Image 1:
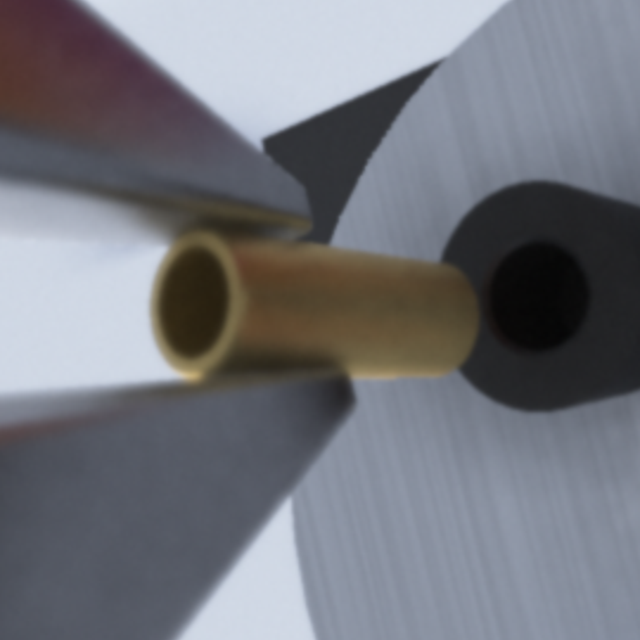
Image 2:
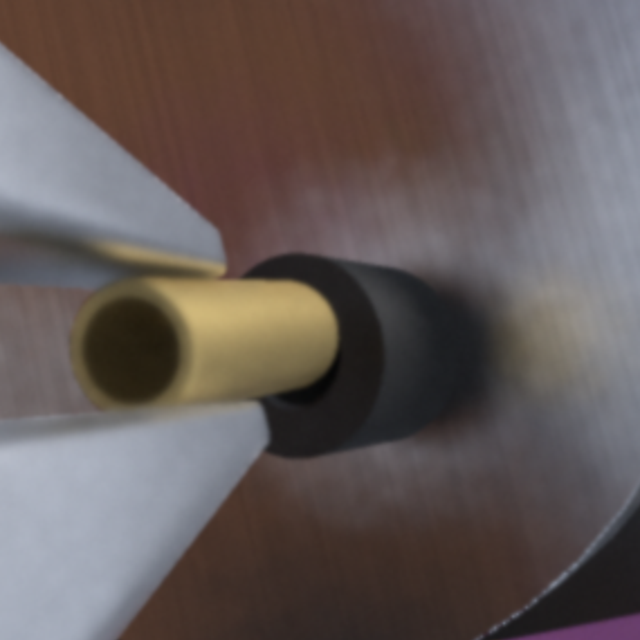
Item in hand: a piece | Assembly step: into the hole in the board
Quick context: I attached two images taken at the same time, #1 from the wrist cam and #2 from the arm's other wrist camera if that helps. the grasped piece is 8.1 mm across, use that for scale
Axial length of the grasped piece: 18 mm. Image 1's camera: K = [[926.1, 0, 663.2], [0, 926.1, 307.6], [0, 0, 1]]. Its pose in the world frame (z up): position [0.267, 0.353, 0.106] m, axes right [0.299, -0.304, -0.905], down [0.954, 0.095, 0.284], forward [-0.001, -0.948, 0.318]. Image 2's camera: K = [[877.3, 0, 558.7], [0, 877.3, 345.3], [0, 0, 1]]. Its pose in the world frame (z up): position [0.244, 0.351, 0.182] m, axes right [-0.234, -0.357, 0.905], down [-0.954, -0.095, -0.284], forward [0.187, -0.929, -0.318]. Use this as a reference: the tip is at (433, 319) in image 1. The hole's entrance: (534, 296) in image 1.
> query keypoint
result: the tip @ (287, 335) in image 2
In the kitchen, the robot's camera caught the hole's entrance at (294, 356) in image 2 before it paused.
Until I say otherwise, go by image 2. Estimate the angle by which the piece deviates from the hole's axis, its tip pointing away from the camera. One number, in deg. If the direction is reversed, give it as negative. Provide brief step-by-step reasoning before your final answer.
If it were straight, the piece would be seen about 37° from end-on
It's seen about 27° from end-on
Its tail end leans 37 - 27 = 10° nearer to the camera, so its tip points further from the camera
Answer: 10

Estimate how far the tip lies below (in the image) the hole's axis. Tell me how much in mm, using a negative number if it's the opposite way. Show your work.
Tip at (287, 335), hole at (294, 356)
Gap along the axis ≈ 6.8 mm
Pushed straight in, it lands at (338, 336)
Its miss has a component of 20.1 px toward the top of the picture
Scale that way ≈ 11.88 px/mm
Offset = 20.1 / 11.88 = 1.7 mm
Answer: -1.7

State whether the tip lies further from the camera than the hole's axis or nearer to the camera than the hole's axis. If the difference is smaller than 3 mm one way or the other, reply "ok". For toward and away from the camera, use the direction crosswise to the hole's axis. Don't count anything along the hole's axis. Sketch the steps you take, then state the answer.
Image 2: tip at (287, 335), hole at (294, 356)
Image 1: tip at (433, 319), hole at (534, 296)
Let g be the gap along the axis, d the offset away from image 2's camera, and s the offset downward in image 2
s ≈ -1.7 mm
In image 2 it looks 0.5 mm out along the axis: 0.59 g + 0.81 d + 0.01 s = 0.5
In image 1 it looks 7.0 mm out along the axis: 0.46 g - 0.89 d + 0.02 s = 7.0
Solving: g = 6.9 mm, d = -4.4 mm
Answer: Nearer

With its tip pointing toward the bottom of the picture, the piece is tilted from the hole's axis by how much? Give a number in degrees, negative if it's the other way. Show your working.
Tip at (287, 335)
10 mm back along its center line: (213, 342)
If it were straight, that would be at (191, 333)
The difference has a component of 9.4 px toward the bottom of the picture
At about 15.38 px/mm, that's 9.4 / 15.38 = 0.6 mm
Its tail end leans asin(0.6 / 10) = 3° that way, so its tip points toward the top of the picture
Answer: -3
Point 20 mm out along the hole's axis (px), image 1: (367, 292)
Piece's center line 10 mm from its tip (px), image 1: (318, 311)
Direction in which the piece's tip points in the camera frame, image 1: [0.48, 0.06, 0.87]
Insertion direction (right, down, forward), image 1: [0.33, 0.00, 0.94]
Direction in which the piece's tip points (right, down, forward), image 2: [0.17, -0.06, 0.98]
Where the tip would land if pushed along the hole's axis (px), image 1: (483, 318)
